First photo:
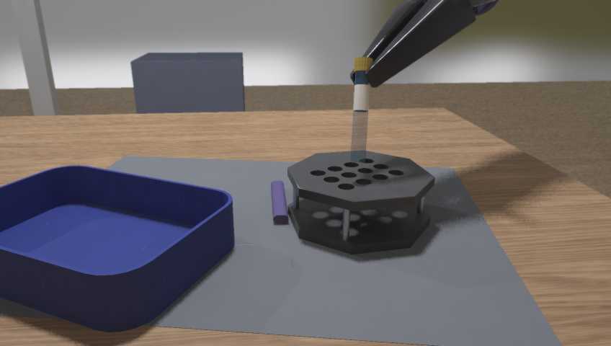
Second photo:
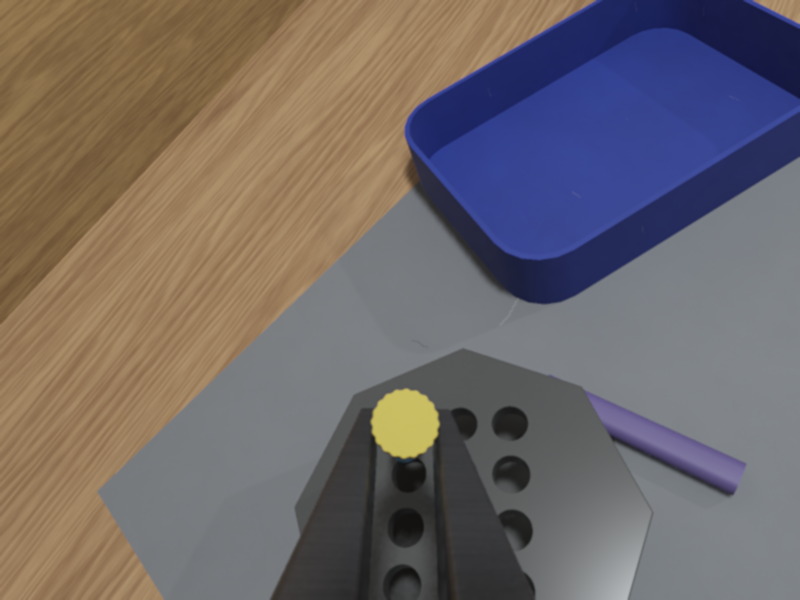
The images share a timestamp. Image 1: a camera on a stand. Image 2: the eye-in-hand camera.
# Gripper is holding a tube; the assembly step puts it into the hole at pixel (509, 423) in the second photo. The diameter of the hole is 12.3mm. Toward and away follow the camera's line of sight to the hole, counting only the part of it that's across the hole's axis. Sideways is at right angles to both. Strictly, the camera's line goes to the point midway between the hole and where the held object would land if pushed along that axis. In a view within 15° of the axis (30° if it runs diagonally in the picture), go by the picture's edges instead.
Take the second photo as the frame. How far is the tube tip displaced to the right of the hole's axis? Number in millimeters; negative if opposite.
-33.8

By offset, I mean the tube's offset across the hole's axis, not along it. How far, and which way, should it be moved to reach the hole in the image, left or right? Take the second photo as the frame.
33.8 mm right

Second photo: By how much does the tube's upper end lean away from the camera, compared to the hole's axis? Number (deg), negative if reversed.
-20.0

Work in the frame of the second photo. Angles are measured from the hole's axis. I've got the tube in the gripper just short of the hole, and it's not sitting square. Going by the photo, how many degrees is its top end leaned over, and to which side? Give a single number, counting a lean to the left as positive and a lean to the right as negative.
-6.4°

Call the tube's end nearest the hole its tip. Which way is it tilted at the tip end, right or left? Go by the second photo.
left
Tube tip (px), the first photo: x=357, y=161
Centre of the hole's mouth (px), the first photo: x=318, y=172
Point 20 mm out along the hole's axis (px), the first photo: x=318, y=148
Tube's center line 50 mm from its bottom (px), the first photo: x=361, y=93
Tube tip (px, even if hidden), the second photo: x=404, y=445
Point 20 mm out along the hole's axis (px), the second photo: x=502, y=401
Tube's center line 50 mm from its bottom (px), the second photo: x=405, y=432
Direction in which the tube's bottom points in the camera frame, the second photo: [0.01, 0.30, 0.95]
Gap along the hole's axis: 16.0 mm
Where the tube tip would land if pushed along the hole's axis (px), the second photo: x=416, y=460
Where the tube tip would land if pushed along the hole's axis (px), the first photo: x=356, y=182
